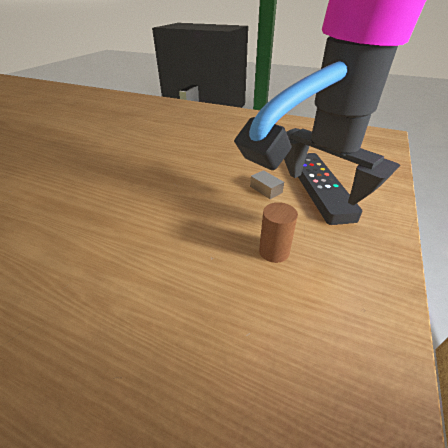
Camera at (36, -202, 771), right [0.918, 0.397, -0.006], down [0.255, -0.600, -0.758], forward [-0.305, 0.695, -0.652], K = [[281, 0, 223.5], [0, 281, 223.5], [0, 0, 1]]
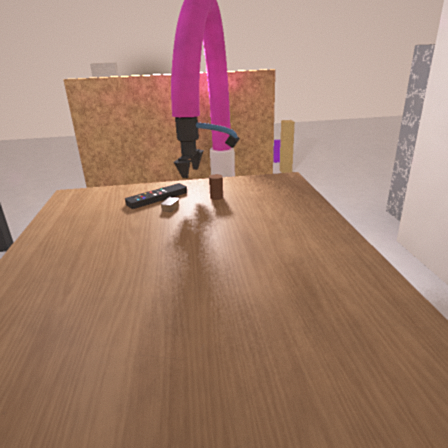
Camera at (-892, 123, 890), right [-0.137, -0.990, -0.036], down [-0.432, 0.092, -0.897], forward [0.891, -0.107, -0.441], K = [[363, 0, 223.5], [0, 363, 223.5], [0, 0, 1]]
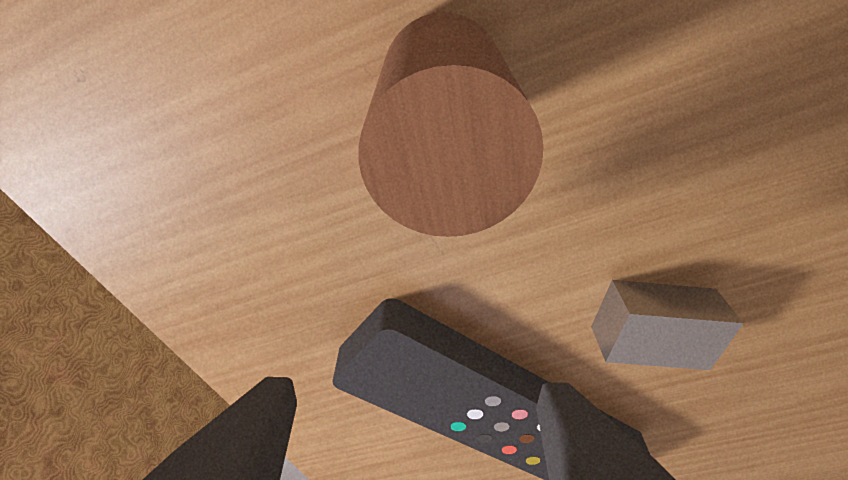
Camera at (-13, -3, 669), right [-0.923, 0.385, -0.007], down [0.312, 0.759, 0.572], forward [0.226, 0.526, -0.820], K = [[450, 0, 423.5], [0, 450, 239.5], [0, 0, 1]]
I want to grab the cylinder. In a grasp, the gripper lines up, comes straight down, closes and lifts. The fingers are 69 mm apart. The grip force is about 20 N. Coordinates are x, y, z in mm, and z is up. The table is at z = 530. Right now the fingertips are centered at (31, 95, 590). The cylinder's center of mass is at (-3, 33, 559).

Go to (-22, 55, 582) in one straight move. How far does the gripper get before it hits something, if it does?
About 59 mm
